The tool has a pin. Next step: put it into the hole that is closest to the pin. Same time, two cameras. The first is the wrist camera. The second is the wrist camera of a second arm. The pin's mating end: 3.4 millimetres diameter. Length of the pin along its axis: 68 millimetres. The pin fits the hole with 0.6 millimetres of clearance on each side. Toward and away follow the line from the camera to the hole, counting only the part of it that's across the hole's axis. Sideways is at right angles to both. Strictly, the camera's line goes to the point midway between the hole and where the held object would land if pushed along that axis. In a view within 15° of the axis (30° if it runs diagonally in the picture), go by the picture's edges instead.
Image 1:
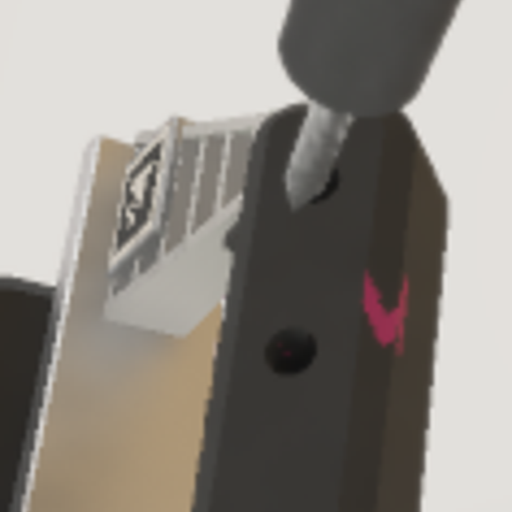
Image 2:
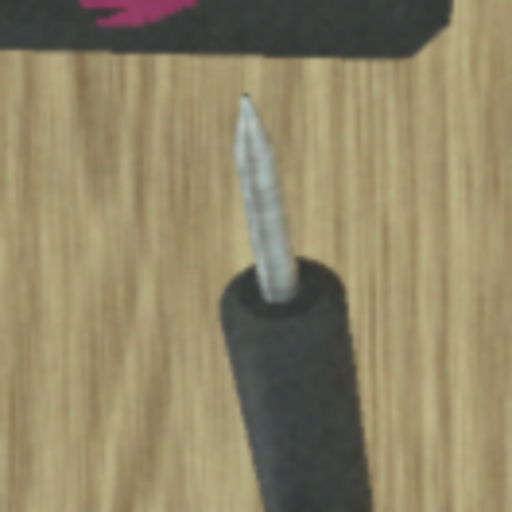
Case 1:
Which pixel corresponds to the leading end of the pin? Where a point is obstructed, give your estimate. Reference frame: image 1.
(293, 208)

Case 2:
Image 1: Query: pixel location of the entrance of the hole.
(314, 181)

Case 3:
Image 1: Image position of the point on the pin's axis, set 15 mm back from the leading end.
(329, 117)

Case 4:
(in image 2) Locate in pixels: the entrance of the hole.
(311, 44)

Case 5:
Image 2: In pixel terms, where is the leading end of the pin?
(245, 95)

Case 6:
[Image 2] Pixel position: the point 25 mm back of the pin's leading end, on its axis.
(284, 313)

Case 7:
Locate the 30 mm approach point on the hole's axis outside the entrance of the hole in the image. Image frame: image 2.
(304, 411)

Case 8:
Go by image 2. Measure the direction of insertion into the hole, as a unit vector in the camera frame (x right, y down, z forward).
[0.03, -0.95, -0.32]

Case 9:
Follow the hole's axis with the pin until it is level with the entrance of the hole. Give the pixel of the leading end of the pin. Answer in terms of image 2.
(246, 42)

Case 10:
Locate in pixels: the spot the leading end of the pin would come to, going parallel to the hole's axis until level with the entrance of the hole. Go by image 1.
(307, 228)

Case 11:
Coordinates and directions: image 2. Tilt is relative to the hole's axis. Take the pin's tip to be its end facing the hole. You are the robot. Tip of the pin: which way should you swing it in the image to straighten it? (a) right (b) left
a

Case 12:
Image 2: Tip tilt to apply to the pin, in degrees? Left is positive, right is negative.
-7°

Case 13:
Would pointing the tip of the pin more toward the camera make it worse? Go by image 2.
Yes

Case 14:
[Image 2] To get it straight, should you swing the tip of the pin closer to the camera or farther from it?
farther

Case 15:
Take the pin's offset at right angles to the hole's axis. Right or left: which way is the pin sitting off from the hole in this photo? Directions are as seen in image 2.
left
